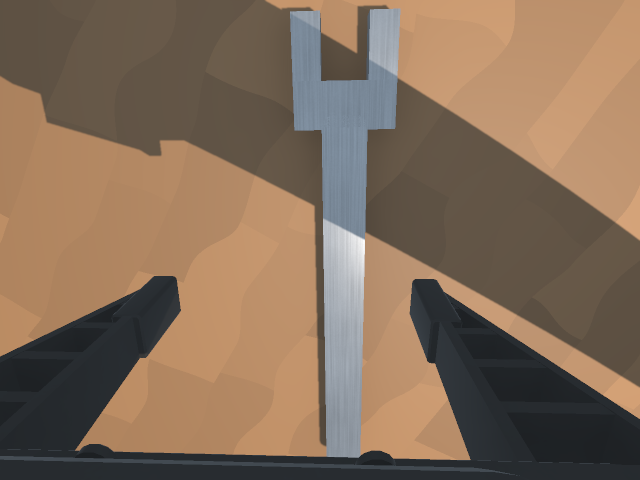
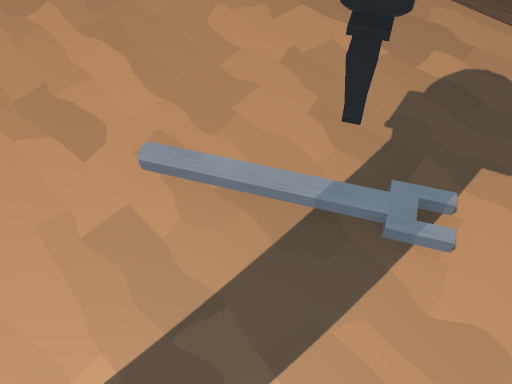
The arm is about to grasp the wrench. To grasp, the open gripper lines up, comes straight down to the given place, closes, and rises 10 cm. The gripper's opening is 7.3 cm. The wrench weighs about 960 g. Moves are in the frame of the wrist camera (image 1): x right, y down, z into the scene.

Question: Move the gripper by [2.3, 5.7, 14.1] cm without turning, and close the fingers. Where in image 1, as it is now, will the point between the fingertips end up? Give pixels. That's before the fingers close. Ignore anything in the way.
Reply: [341, 349]

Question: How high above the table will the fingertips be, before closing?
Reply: 0.8 cm

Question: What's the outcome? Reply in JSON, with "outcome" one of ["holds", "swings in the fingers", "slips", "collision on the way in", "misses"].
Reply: {"outcome": "swings in the fingers"}

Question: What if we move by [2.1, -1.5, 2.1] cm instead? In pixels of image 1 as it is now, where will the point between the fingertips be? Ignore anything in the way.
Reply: [356, 247]

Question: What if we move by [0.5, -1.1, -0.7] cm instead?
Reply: [310, 260]

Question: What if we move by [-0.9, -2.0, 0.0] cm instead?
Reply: [265, 232]

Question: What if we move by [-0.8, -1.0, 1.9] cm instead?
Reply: [275, 261]

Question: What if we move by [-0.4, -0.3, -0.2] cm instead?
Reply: [280, 285]

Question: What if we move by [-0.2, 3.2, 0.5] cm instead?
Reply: [288, 390]

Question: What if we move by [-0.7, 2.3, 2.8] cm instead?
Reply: [280, 344]

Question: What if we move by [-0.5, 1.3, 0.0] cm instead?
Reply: [279, 337]
